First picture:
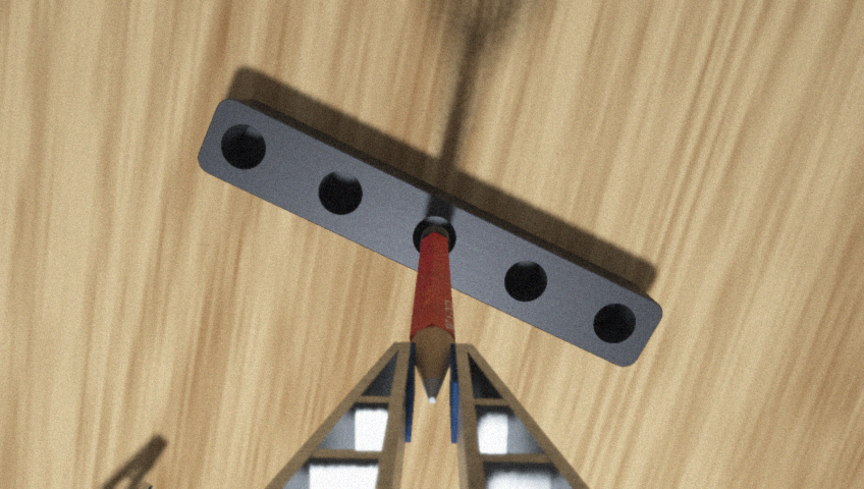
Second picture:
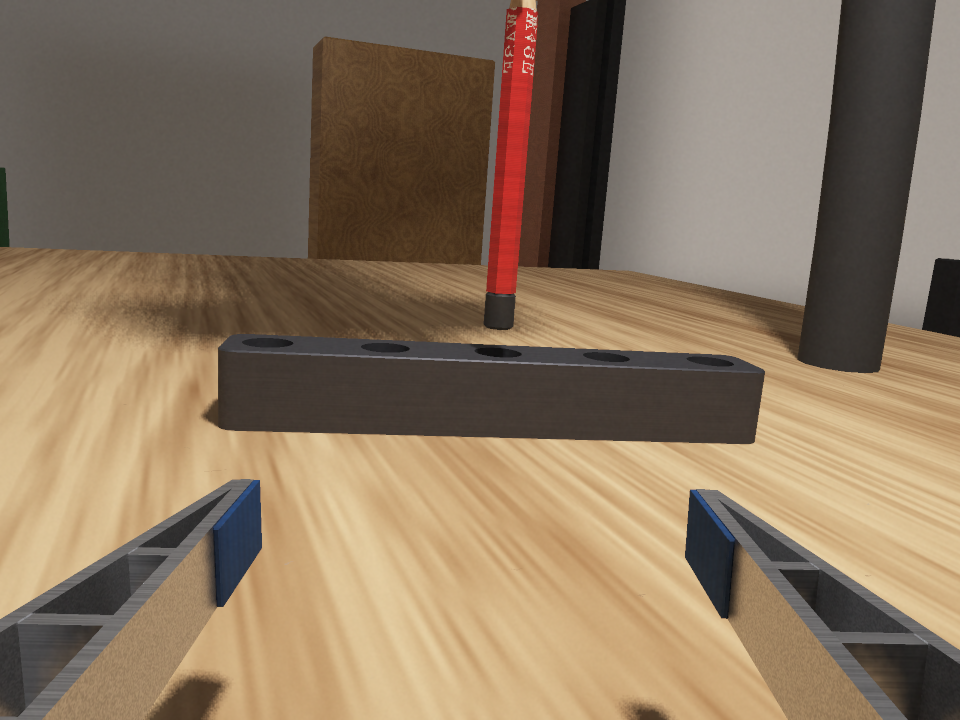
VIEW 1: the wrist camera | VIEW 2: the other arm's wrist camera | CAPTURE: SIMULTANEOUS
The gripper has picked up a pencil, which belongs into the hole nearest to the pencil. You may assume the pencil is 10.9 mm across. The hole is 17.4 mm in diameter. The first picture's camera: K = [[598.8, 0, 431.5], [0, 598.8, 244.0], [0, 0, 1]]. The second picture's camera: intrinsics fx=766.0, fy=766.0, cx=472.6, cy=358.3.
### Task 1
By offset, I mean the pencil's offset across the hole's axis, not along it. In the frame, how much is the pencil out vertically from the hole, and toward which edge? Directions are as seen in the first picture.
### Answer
1.5 mm, toward the top edge
